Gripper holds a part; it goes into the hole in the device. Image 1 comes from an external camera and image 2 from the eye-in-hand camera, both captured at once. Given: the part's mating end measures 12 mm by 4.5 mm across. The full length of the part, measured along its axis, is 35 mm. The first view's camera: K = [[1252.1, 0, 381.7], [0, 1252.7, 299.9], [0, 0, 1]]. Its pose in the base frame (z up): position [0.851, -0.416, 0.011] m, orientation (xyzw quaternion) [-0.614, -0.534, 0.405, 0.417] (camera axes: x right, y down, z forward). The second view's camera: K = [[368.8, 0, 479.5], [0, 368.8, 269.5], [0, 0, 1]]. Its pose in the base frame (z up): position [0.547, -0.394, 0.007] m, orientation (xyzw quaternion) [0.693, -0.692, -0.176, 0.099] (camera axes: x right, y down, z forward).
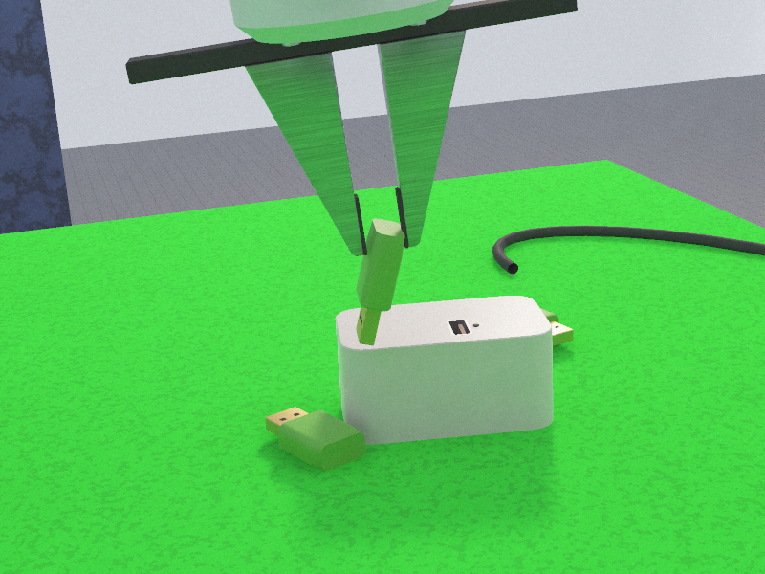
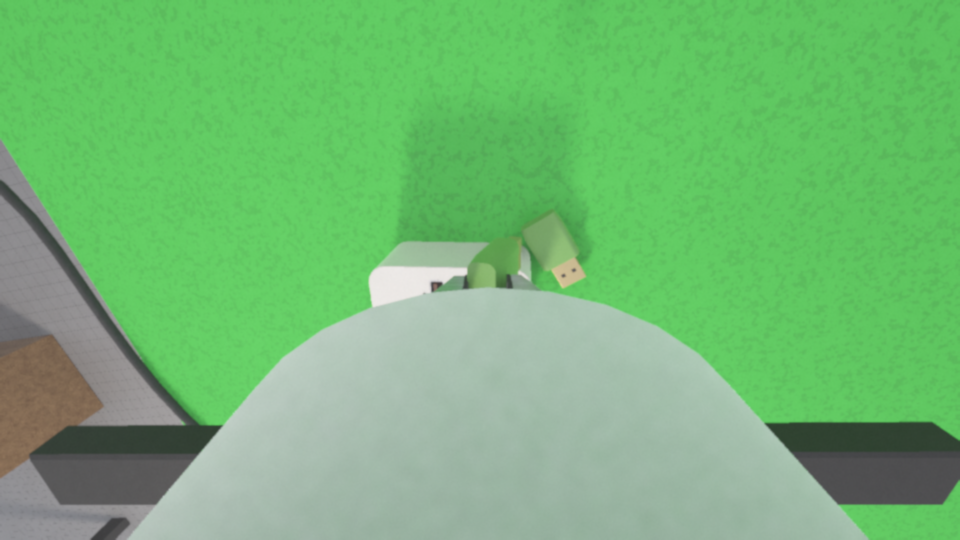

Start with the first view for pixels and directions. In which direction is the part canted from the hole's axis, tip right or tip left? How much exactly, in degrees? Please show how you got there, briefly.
Tip at (364, 337)
30 mm back along its center line: (385, 242)
If it were straight, that would be at (358, 241)
The difference has a component of 26.5 px right
At about 3.44 px/mm, that's 26.5 / 3.44 = 7.7 mm
Its tail end leans asin(7.7 / 30) = 15° that way, so its tip points left
Final answer: 15° left
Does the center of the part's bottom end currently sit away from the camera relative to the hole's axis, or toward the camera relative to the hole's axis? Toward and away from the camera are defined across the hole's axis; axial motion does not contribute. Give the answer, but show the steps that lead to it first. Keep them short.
The first view: tip at (364, 337), hole at (459, 327)
The second view: tip at (515, 252), hole at (437, 295)
Let g be the gap along the axis, d the offset away from the first view's camera, and s the offset to the right in the first view
s ≈ -29.3 mm
In the first view it looks -2.1 mm out along the axis: 0.94 g + 0.35 d + 0.01 s = -2.1
In the second view it looks -26.0 mm out along the axis: 0.49 g + 0.82 d + 0.3 s = -26.0
Solving: g = 7.6 mm, d = -25.5 mm
Final answer: toward
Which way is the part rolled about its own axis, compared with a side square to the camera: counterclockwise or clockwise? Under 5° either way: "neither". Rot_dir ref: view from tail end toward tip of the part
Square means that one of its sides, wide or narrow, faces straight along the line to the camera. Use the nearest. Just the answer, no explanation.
counterclockwise
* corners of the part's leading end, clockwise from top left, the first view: (355, 329), (370, 331), (373, 346), (358, 343)
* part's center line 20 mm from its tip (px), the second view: (497, 272)
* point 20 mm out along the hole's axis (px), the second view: (425, 319)
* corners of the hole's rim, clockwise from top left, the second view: (430, 281), (442, 281), (444, 308), (432, 308)
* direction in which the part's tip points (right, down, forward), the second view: [0.36, -0.35, 0.86]
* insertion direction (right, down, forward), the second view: [0.11, -0.38, 0.92]
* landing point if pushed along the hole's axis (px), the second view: (515, 245)
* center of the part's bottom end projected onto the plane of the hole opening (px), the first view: (366, 361)
